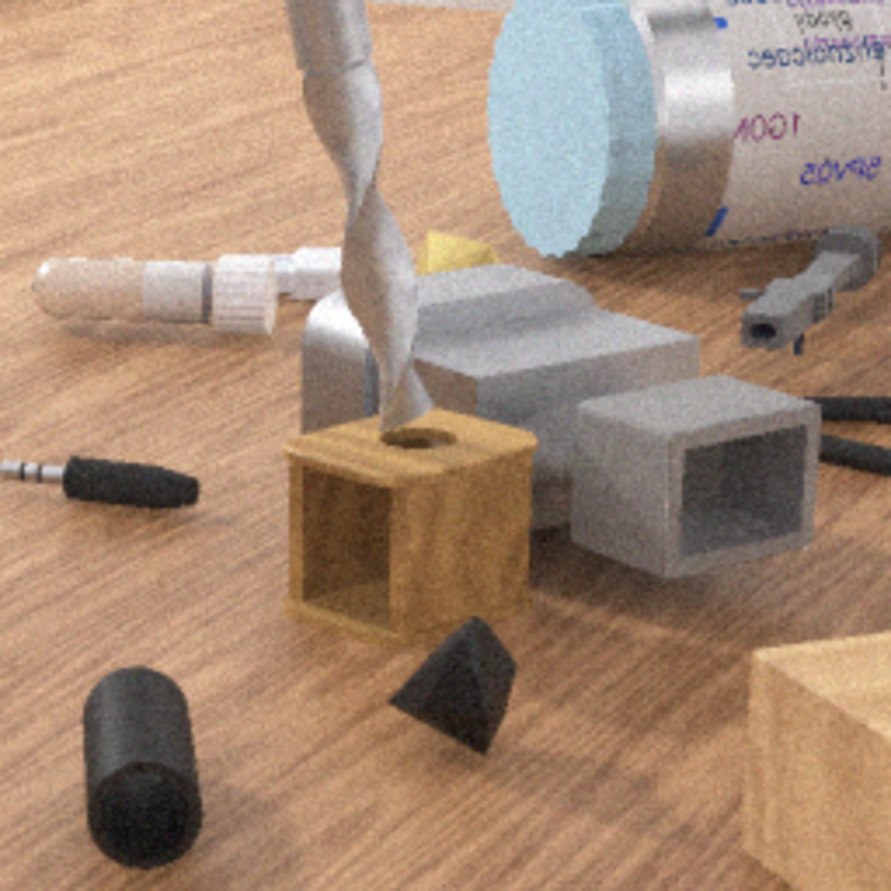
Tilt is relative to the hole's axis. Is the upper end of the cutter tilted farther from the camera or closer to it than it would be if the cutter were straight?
closer

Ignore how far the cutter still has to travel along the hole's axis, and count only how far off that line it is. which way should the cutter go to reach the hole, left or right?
right

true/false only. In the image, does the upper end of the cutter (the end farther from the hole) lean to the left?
true

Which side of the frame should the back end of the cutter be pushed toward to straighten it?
Right
